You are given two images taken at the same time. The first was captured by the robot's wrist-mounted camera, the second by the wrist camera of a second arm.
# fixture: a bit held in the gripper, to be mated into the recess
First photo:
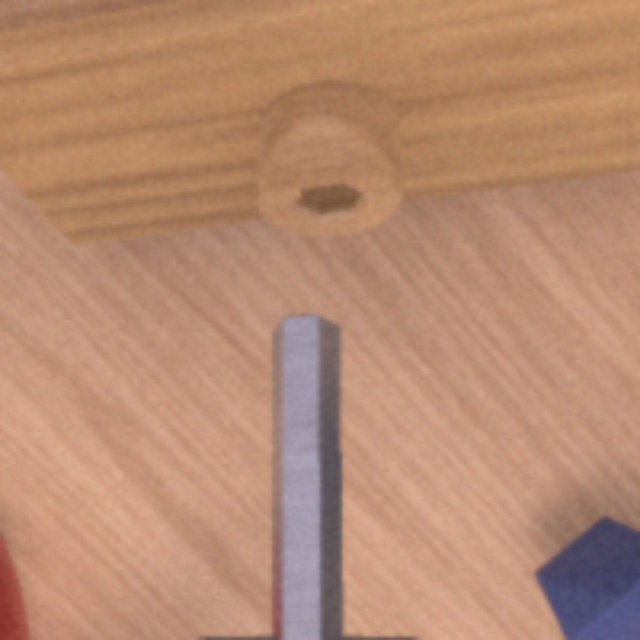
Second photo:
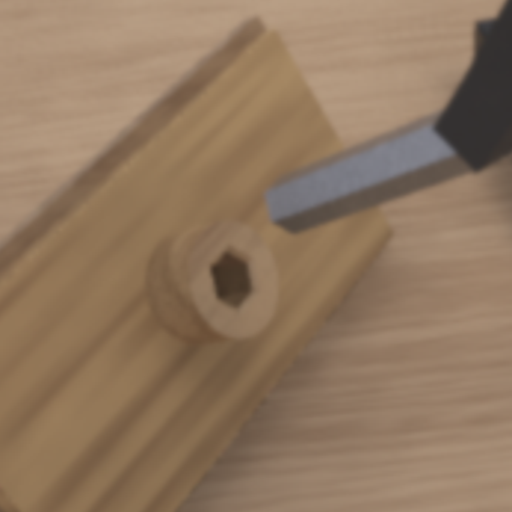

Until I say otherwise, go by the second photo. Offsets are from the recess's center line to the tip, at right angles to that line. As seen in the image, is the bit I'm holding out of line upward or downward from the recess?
upward
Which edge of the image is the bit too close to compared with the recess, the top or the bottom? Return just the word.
top
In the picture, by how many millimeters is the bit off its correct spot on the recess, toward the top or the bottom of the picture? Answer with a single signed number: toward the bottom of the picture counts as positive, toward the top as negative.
-9.5 mm
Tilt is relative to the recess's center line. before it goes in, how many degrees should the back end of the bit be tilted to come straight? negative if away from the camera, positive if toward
-2°
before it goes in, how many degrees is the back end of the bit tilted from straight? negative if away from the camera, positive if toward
+2°
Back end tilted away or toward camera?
toward
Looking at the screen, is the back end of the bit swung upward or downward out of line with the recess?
upward
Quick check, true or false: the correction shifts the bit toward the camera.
False
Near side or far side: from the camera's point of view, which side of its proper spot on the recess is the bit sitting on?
Near side
